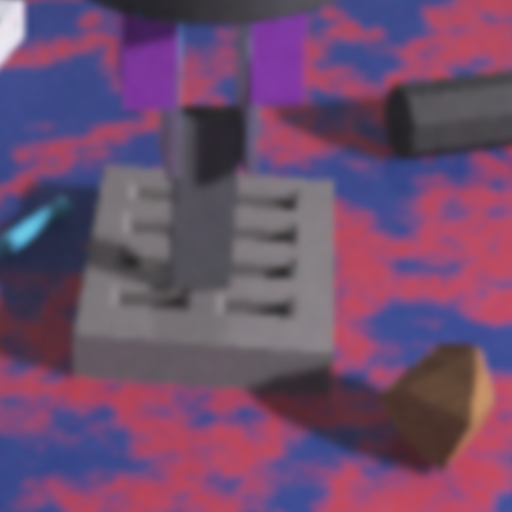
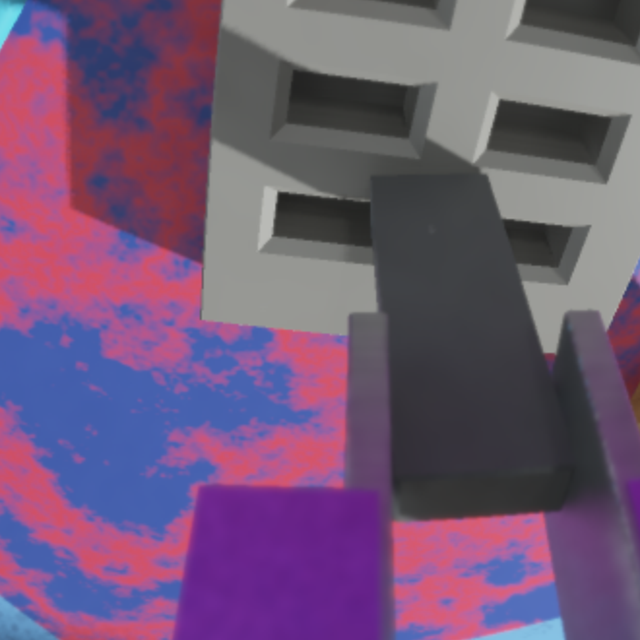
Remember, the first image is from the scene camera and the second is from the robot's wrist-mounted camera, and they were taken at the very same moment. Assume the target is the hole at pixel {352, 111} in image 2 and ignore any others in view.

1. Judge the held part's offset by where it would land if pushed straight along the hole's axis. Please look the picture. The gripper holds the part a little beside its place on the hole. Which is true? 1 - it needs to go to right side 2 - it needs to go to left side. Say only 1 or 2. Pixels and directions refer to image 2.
2
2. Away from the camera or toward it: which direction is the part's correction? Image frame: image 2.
Toward the camera.
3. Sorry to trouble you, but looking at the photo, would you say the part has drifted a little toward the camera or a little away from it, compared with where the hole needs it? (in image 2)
away
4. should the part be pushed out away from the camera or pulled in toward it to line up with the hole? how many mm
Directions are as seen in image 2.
pulled in toward the camera, 15.0 mm
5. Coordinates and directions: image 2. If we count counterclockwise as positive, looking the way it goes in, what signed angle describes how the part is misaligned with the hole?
10°
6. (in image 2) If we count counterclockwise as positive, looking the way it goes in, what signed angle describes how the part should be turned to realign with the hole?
-10°
